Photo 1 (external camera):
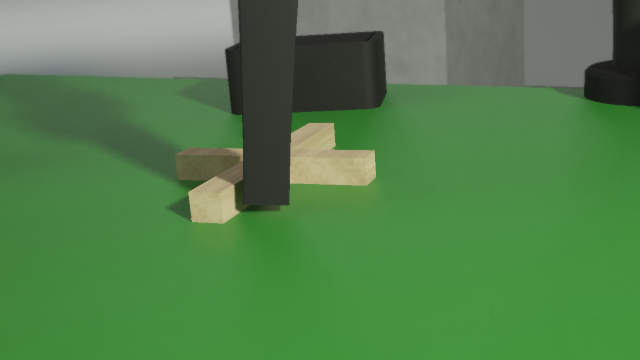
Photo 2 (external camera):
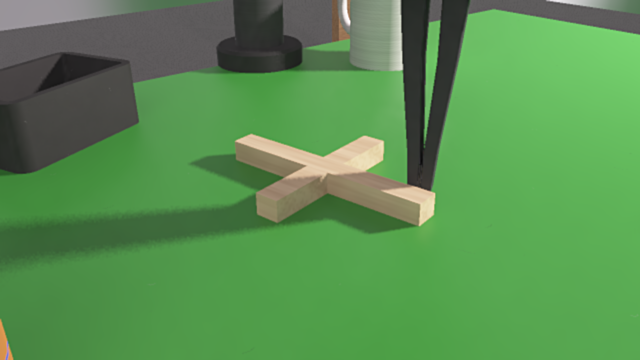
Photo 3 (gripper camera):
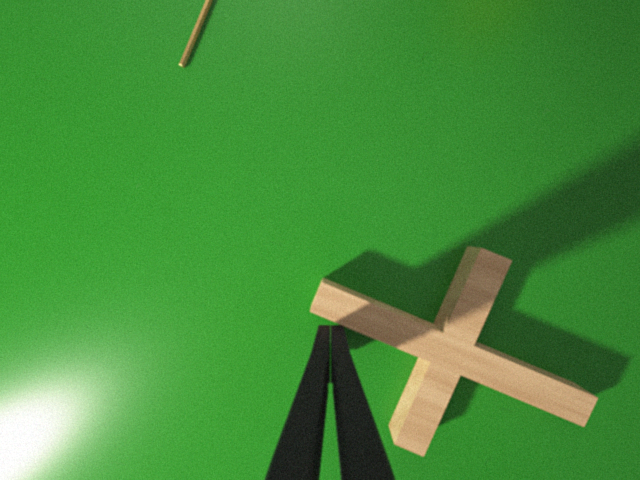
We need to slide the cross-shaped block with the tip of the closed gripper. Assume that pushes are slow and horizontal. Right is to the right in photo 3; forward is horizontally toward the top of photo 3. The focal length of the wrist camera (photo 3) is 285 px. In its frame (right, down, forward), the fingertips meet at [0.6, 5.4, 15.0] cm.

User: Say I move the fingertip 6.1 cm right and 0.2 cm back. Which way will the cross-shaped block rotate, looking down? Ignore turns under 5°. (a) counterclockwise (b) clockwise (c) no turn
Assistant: c

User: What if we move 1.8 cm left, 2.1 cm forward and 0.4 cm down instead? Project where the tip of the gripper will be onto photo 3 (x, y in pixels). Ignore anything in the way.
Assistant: [296, 302]

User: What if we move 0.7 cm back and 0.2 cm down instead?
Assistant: [330, 355]

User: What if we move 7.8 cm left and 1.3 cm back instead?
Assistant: [185, 364]

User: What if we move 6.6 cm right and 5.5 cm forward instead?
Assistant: [459, 238]

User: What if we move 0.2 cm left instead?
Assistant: [326, 343]
